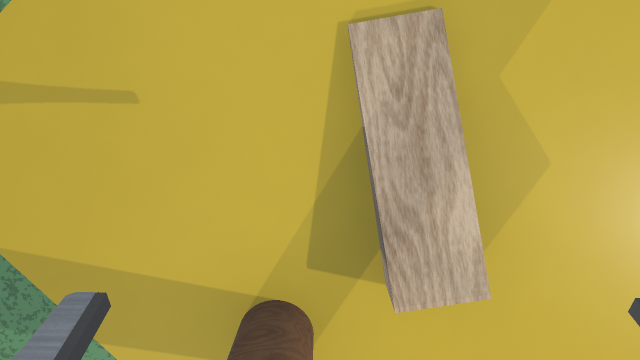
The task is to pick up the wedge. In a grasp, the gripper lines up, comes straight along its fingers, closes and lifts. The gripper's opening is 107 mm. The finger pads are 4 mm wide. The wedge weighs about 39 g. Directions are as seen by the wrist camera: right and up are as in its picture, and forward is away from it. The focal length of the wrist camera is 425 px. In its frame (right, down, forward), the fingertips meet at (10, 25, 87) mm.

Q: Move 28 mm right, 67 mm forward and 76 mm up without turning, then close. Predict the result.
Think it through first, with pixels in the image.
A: Open fingertips: (278, 39) and (573, 42)
Their height above the table: 21 mm
Way in: clear.
Between the pads: nothing. They close 16 mm short of it.
Answer: The fingers miss it, and close on air.

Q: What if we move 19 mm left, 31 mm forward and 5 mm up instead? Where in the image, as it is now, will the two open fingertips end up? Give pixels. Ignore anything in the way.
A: (96, 248) and (479, 252)
